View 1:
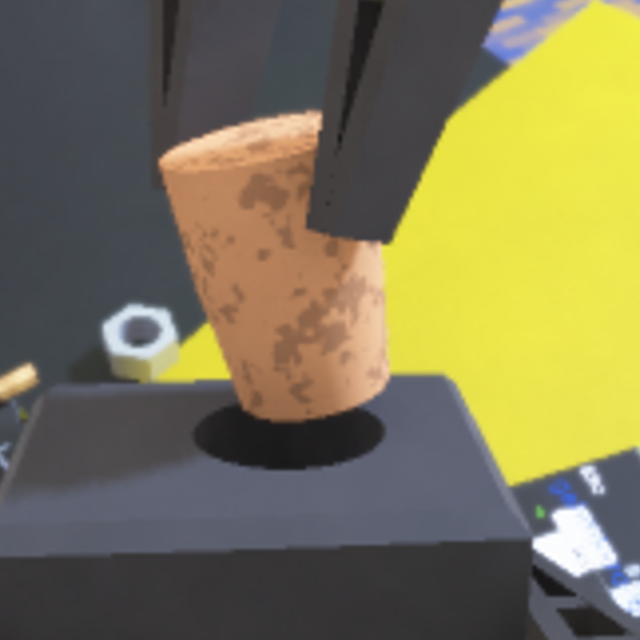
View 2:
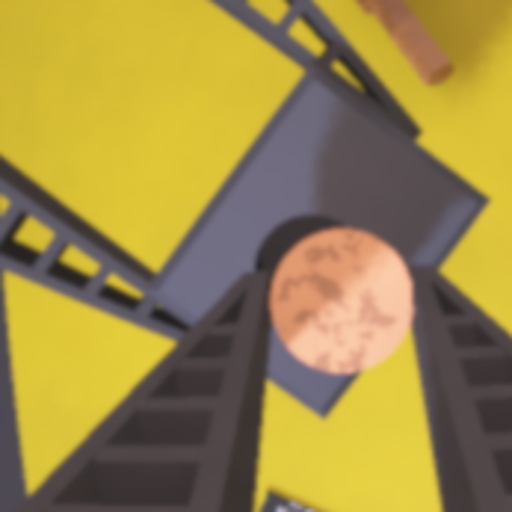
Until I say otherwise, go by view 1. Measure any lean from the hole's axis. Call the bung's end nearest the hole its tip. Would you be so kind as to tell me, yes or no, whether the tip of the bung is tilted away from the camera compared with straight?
Yes
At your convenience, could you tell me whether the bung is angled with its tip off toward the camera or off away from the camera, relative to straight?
Away
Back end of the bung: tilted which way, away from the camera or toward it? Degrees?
Toward the camera, 4°
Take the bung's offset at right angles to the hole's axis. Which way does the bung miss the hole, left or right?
right
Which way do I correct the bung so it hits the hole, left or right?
left
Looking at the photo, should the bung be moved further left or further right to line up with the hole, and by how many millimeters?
Further left, 2.6 mm
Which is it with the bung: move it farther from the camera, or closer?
Move it closer to the camera, 4.8 mm.
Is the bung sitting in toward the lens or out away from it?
out
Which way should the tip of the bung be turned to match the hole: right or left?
Left
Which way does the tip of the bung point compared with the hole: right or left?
Right
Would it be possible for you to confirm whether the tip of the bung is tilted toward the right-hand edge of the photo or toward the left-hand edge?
It is tilted toward the right-hand edge.
